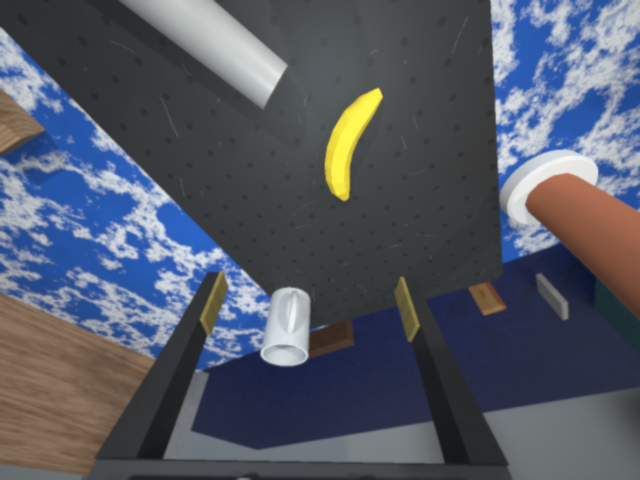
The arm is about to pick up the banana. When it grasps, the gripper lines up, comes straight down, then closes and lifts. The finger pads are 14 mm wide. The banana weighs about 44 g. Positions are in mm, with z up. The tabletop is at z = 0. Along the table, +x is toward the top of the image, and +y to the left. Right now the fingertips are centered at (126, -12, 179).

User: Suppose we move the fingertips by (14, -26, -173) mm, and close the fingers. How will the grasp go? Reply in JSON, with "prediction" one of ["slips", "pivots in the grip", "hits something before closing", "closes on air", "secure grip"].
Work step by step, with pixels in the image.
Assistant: Open fingertips: (295, 148) and (386, 152)
Their height above the table: 6 mm
Way in: clear.
The fingers overlap it by 18 mm from their tips.
Width at the pads: 29 mm
Once gripped, the pads press on it about 5° from head-on.
Weight: about 44 g
Center of mass: (344, 151), 5 mm horizontally from the middle of where it's gripped
The pads can hold that.
Answer: {"prediction": "secure grip"}

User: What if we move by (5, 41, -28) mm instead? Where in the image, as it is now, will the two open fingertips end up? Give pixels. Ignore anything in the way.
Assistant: (174, 241) and (326, 247)

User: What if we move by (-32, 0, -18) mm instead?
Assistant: (244, 290) and (382, 294)

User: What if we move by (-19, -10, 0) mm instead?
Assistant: (249, 299) and (406, 304)

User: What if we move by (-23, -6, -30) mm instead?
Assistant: (254, 269) and (389, 274)
